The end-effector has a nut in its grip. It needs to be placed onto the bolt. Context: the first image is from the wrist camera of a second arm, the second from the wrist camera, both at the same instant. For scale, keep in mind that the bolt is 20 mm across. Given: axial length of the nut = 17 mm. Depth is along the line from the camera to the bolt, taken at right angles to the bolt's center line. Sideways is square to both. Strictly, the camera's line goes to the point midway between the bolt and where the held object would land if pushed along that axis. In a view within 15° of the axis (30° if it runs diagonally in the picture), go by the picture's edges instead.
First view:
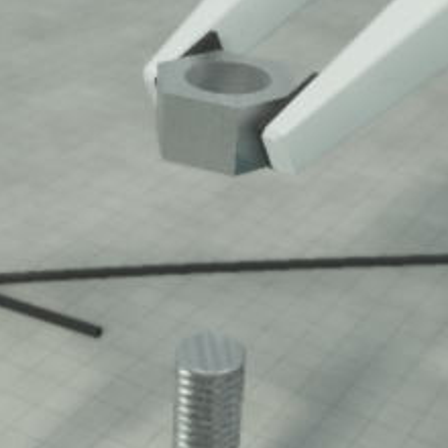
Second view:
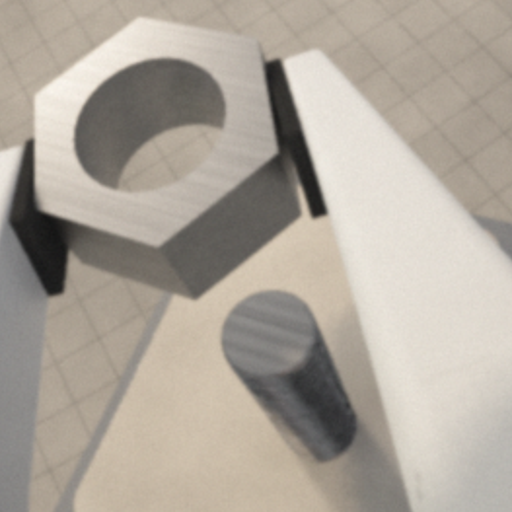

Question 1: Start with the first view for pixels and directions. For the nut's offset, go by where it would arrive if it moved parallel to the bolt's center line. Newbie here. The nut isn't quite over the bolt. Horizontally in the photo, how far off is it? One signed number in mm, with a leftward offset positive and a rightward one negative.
-0.7 mm
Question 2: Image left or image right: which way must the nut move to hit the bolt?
Image left
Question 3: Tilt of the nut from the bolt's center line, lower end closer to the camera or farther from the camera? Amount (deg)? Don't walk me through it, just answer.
0°
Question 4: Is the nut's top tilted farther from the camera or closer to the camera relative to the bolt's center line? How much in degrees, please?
0°
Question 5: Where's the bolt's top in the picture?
(210,351)
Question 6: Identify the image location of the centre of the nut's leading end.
(224,143)
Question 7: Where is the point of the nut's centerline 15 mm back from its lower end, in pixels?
(227,85)
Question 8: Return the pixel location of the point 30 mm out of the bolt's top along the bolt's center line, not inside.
(215,257)
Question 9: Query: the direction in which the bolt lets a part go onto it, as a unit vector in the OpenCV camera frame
[-0.05, 0.84, 0.55]
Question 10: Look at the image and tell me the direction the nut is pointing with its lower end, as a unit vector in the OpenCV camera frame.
[-0.06, 0.84, 0.54]
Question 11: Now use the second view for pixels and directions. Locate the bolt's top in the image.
(267,332)
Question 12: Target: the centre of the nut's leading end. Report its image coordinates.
(184,185)
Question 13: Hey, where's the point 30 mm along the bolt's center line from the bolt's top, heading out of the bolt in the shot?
(231,270)
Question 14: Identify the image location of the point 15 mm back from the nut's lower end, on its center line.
(152,130)
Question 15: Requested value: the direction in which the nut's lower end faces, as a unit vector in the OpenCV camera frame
[0.32, 0.60, 0.73]
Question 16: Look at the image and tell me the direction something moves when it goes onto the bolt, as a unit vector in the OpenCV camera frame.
[0.32, 0.61, 0.73]
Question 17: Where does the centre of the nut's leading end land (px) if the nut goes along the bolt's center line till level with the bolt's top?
(270,338)
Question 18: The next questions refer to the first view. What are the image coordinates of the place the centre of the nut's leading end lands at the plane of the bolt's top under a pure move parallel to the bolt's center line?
(213,348)
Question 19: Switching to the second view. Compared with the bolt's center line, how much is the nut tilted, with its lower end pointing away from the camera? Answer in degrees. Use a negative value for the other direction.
0
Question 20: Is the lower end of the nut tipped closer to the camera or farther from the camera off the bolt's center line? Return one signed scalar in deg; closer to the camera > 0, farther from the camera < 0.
0
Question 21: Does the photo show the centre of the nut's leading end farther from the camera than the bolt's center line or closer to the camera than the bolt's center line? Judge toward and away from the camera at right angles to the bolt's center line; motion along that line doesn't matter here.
closer
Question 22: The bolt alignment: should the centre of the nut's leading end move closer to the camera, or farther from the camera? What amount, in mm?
farther, 1.4 mm
